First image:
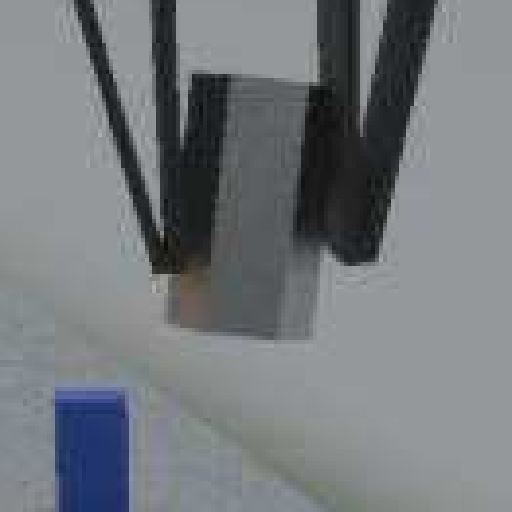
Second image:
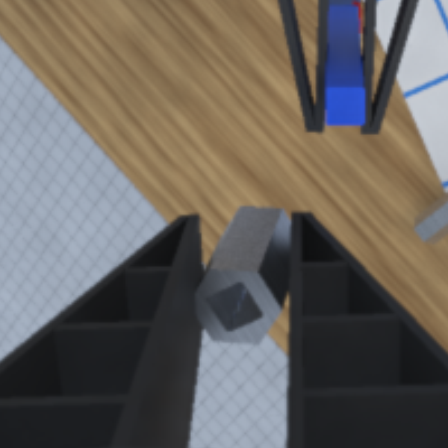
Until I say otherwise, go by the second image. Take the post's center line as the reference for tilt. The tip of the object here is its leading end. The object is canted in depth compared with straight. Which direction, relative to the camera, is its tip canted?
Toward the camera
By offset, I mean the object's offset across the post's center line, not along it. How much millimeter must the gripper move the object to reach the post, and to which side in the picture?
11.9 mm to the right
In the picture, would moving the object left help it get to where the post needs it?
No
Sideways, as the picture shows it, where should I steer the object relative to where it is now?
Further right
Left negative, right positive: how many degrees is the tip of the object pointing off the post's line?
7°
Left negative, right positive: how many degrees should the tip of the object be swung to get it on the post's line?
-7°
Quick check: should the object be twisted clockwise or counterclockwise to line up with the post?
clockwise
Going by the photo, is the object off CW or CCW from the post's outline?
It's off 28° CCW.
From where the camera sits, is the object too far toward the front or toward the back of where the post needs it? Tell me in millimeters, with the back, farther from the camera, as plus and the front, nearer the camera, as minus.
+23.8 mm
